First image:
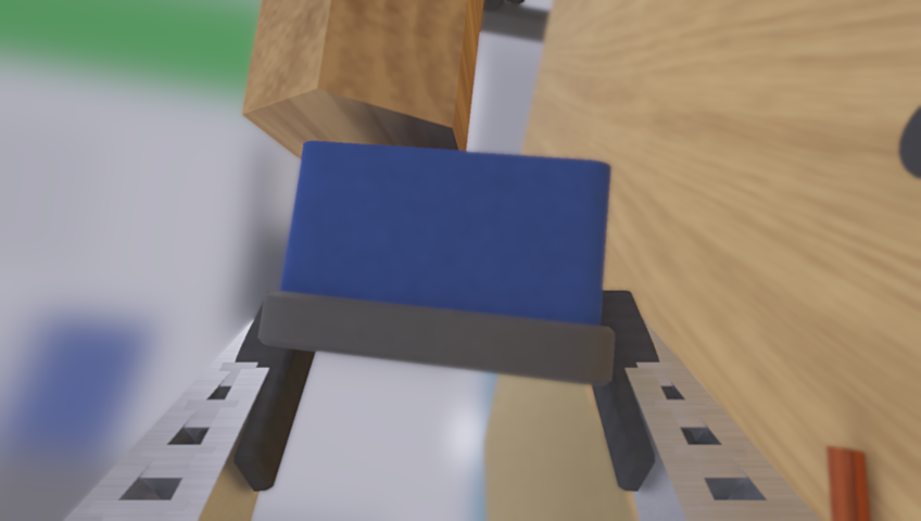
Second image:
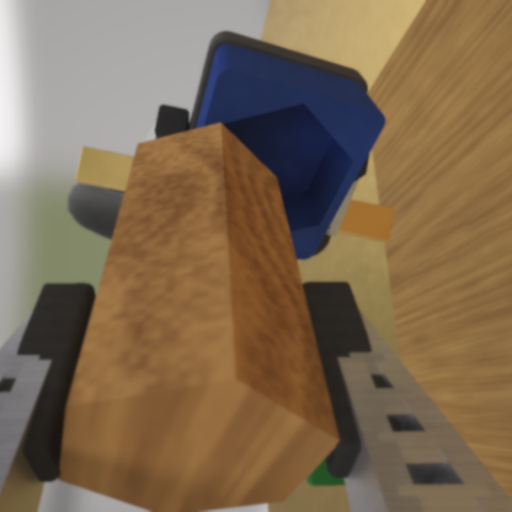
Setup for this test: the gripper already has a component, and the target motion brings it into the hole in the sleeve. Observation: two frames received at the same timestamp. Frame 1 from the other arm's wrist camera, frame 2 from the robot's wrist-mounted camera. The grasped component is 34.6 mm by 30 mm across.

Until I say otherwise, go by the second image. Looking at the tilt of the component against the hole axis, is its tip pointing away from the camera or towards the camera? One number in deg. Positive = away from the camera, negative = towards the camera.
0.0

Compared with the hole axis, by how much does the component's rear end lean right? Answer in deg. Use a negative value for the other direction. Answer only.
0.0

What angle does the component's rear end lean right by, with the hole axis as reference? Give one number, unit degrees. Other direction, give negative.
0.0
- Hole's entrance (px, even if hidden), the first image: [465, 199]
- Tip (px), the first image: [364, 145]
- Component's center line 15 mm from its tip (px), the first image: [376, 55]
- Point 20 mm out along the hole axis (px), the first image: [478, 82]
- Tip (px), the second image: [199, 195]
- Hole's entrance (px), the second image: [272, 179]
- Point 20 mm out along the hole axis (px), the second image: [284, 231]
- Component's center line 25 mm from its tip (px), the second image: [197, 271]
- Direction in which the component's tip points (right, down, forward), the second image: [-0.02, -0.65, 0.76]
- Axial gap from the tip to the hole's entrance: 6 mm
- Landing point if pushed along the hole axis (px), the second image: [199, 181]
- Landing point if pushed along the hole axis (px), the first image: [358, 182]

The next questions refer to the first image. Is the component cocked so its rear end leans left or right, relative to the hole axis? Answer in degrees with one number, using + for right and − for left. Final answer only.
0.0
